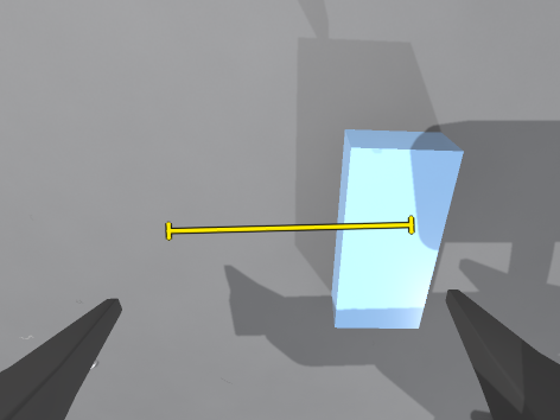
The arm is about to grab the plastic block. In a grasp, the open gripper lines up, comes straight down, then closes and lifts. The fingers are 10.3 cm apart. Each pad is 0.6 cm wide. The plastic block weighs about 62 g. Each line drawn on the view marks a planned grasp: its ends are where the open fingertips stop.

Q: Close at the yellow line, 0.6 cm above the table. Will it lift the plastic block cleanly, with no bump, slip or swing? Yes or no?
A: No
